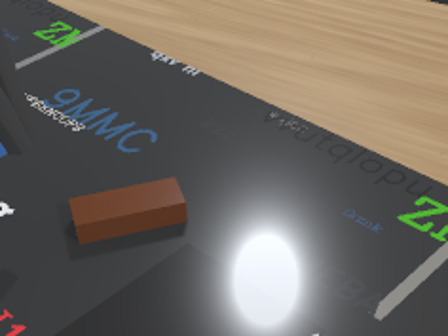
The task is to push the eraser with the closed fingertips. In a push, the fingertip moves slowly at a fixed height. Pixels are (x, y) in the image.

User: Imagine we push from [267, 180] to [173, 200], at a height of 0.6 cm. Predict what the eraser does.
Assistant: It slides along with almost no turn.
